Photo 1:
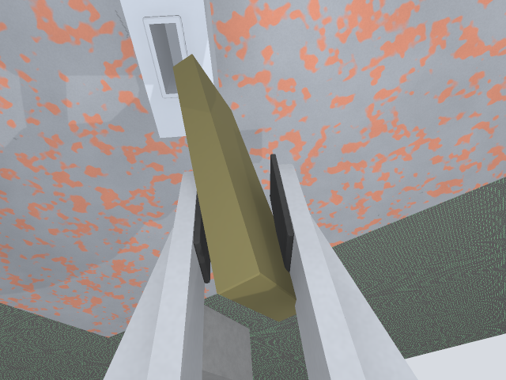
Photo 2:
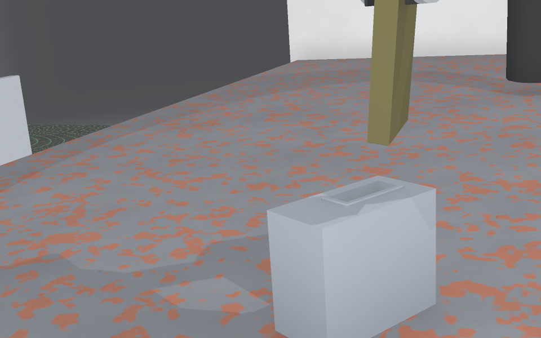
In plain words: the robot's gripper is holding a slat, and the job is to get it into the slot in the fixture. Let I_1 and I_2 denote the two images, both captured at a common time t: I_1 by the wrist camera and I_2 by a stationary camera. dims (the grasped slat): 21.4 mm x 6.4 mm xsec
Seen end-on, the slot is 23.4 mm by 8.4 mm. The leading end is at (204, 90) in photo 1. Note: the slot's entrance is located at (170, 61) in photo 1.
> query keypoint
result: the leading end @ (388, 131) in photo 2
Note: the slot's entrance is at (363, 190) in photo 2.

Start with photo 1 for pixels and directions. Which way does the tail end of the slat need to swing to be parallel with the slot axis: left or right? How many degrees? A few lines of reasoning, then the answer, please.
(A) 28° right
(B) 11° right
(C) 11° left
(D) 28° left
Leading end at (204, 90)
50 mm back along its center line: (246, 224)
If it were straight, that would be at (194, 217)
The difference has a component of 53.5 px right
At about 5.44 px/mm, that's 53.5 / 5.44 = 9.8 mm
Its tail end leans asin(9.8 / 50) = 11° that way, so its leading end points left
Final answer: C
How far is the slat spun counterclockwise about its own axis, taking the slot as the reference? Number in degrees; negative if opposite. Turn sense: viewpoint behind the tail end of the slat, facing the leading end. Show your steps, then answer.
Across its leading end, its midline runs from (195, 95) to (213, 84)
Matched to the slot, that would run from (193, 91) to (215, 88)
So it's rolled about 26° counterclockwise
Final answer: 26
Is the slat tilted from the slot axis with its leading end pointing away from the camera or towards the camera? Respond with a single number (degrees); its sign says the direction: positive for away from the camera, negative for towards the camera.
-1
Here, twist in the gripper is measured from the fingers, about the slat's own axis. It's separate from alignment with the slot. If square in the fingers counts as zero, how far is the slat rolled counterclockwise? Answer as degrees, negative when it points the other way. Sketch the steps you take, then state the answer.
Across its leading end, its midline runs from (195, 95) to (213, 84)
Square in the fingers, that would run from (193, 91) to (215, 88)
So it's rolled about 26° counterclockwise
Final answer: 26
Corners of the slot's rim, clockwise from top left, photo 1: (148, 24), (175, 22), (188, 92), (166, 94)
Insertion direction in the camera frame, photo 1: [-0.09, -0.69, 0.72]
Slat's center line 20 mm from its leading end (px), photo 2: (392, 66)
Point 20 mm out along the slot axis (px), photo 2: (361, 130)
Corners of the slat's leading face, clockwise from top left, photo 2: (387, 117), (407, 120), (388, 146), (367, 142)
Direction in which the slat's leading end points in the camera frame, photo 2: [0.02, 0.90, 0.44]
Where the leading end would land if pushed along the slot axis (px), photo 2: (389, 199)
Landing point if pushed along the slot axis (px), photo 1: (206, 62)
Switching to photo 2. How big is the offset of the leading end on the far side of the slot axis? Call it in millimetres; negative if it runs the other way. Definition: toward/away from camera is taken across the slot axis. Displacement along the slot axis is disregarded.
-9.2
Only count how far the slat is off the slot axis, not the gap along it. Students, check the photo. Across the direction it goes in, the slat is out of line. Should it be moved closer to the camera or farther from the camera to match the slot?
Farther
